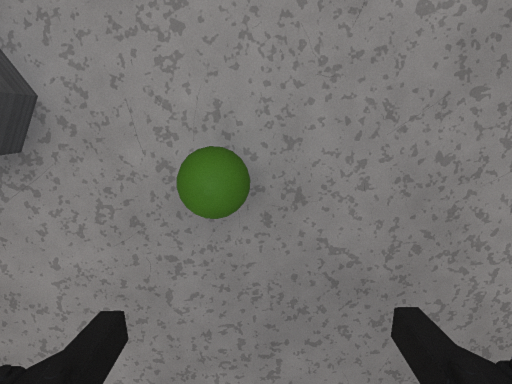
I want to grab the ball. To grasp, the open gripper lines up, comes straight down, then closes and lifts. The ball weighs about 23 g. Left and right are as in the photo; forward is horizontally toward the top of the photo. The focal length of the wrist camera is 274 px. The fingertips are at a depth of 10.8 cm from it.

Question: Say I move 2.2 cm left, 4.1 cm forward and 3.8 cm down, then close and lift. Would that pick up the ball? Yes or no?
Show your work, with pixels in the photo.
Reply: Open fingertips: (107, 199) and (320, 196)
Their height above the table: 4.7 cm
Way in: clear.
Between the pads: nothing. They close 0.5 cm short of it.
Answer: No

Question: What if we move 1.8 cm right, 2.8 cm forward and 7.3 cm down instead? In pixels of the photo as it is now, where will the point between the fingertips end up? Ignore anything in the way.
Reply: (286, 201)

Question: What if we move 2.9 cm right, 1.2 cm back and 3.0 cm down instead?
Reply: (315, 301)

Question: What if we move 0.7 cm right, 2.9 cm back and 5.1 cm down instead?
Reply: (270, 302)
